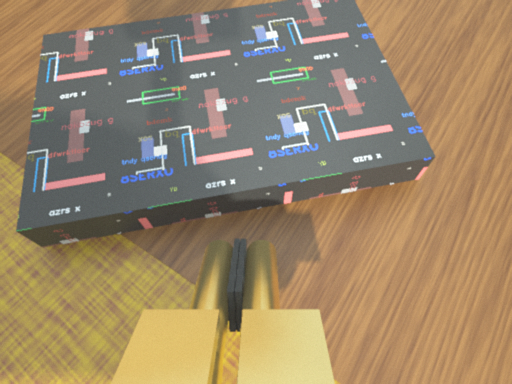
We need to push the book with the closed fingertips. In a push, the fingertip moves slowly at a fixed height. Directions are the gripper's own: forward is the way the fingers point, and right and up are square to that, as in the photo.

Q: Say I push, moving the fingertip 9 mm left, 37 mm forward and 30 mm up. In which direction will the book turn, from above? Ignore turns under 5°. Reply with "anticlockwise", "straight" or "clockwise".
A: straight

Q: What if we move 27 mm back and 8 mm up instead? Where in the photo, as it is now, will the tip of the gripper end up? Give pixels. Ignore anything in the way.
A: [236, 279]

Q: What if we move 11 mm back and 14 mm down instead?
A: [240, 299]

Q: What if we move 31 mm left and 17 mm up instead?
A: [165, 221]

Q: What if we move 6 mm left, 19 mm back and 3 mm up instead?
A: [221, 277]

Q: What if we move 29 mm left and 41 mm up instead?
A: [163, 165]
